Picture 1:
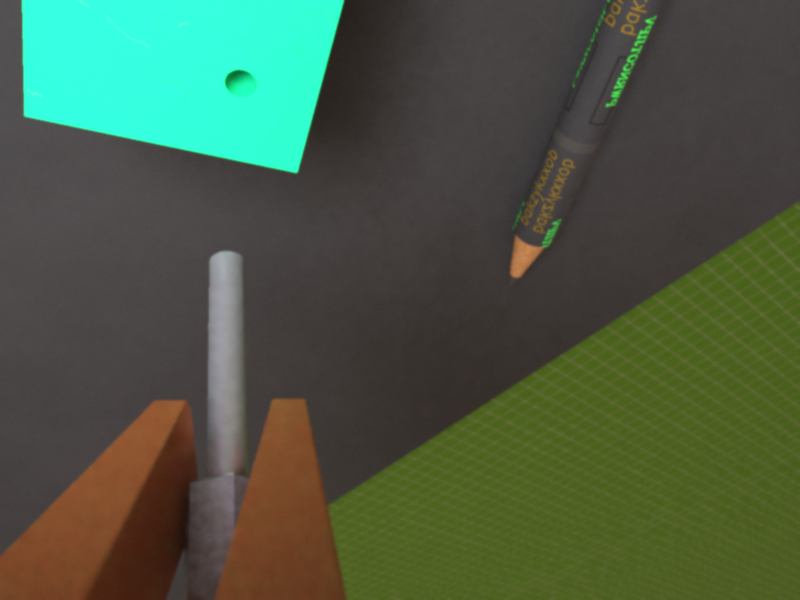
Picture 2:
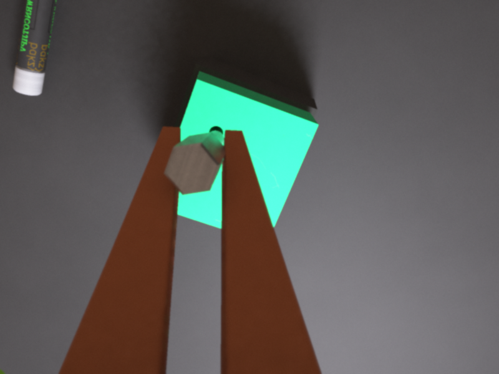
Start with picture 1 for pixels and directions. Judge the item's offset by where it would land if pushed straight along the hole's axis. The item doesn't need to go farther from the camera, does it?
No, it doesn't.

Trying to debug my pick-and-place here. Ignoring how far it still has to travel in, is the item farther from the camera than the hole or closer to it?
Farther

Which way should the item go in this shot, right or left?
It should go left.

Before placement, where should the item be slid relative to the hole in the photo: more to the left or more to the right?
It should be slid more to the left.

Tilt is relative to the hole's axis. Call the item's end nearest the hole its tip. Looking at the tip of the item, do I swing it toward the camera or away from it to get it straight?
Away

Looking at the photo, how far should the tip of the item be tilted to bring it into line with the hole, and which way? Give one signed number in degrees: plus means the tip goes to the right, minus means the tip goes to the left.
6°

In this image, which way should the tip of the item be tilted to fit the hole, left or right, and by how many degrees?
Right, 6 degrees
